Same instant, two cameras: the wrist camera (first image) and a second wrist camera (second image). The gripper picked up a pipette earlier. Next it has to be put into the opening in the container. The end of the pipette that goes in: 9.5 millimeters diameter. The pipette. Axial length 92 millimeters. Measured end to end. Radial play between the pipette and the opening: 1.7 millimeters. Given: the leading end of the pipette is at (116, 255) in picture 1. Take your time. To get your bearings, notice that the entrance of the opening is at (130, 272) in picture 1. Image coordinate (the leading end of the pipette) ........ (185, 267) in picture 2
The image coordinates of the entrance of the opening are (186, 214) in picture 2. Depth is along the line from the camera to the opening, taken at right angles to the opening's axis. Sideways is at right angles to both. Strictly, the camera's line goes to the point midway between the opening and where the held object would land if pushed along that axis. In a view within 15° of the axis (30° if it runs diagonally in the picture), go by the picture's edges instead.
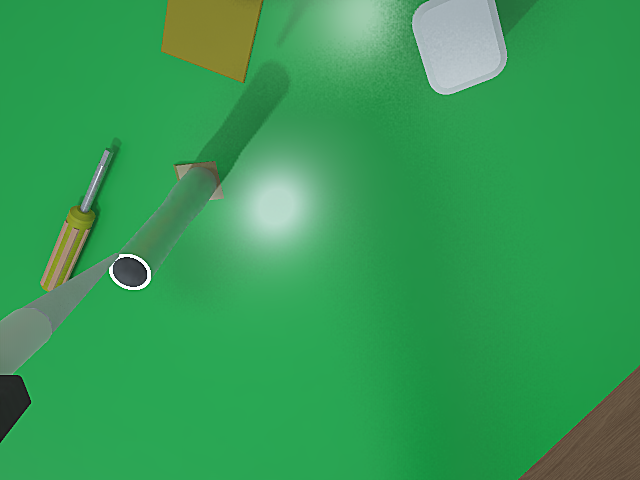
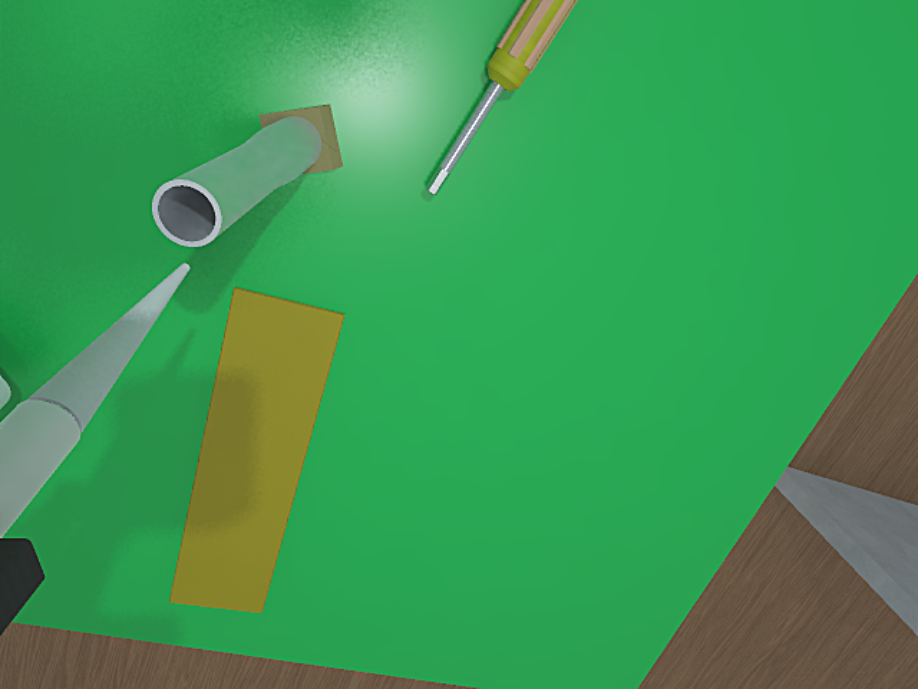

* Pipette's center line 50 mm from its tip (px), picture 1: (35, 322)
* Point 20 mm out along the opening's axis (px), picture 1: (106, 302)
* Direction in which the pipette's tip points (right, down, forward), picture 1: [-0.06, -0.29, 0.95]
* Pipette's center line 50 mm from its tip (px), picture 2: (57, 413)
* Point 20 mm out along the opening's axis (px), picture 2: (147, 239)
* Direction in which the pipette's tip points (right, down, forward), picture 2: [0.06, -0.57, 0.82]
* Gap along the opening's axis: 6 mm
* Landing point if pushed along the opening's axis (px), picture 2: (196, 258)
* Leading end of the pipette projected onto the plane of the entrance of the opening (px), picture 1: (123, 247)
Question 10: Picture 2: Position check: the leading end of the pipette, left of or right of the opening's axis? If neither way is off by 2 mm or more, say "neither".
neither
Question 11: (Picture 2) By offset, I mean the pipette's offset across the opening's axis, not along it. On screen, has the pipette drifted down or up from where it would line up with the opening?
Down
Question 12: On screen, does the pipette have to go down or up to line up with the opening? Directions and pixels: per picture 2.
Up
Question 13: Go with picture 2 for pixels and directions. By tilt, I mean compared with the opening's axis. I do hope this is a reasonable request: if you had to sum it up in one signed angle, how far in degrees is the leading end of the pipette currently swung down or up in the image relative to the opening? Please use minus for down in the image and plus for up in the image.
+9°
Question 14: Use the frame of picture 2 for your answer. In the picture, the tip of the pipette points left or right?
right
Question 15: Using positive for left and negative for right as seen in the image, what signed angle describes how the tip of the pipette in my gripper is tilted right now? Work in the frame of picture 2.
-3°
